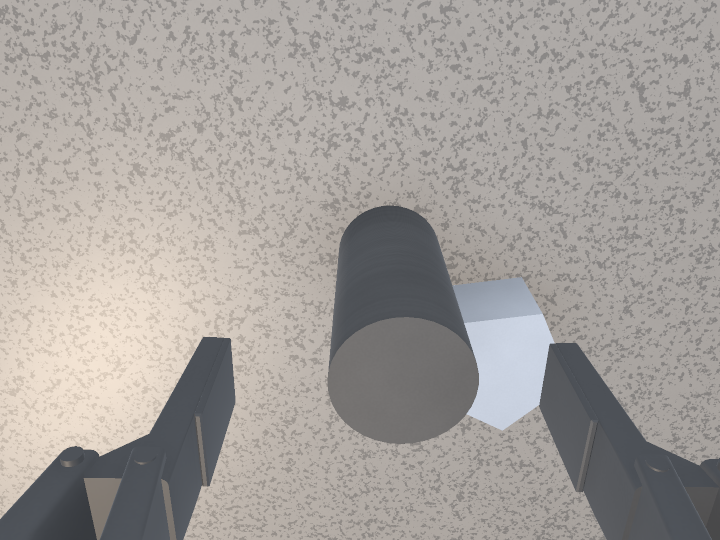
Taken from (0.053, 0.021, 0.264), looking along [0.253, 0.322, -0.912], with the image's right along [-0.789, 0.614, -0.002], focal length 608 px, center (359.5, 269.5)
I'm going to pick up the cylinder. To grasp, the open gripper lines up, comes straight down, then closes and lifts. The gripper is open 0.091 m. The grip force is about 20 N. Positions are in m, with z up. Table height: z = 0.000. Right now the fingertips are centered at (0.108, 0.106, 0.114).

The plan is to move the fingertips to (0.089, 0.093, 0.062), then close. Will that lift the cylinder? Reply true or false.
false

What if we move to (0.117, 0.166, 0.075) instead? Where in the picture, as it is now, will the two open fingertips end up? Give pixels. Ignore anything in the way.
(340, 429) and (575, 433)

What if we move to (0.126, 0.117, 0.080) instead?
(235, 364) and (489, 368)
